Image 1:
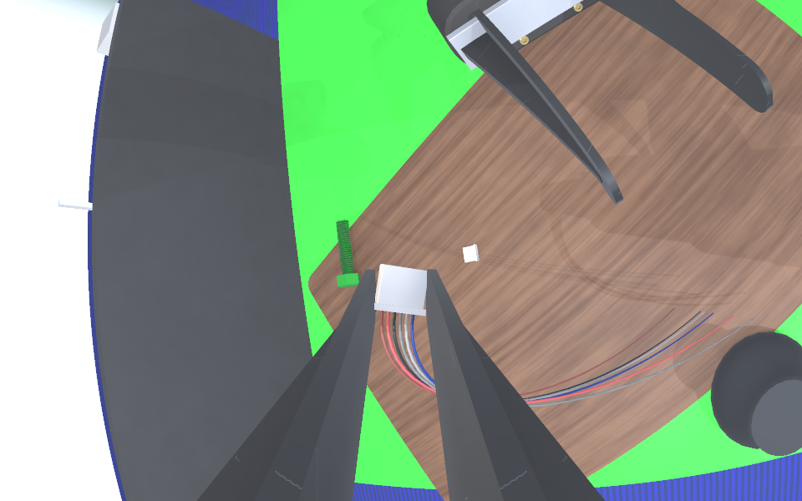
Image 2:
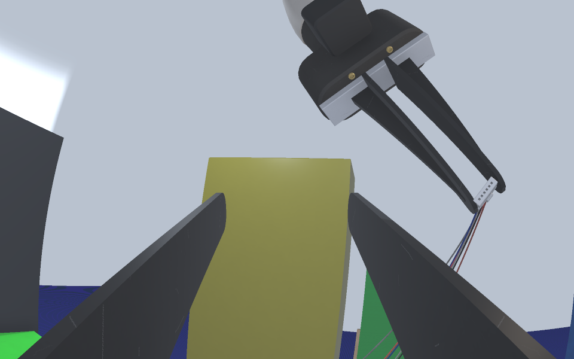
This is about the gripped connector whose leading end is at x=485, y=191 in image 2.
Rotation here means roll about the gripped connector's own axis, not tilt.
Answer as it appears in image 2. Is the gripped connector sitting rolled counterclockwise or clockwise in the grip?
Counterclockwise
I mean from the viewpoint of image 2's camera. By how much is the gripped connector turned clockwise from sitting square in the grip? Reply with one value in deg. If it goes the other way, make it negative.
-15
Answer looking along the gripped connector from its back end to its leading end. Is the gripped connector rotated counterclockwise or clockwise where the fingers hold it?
Clockwise
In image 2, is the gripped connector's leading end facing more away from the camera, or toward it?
Toward
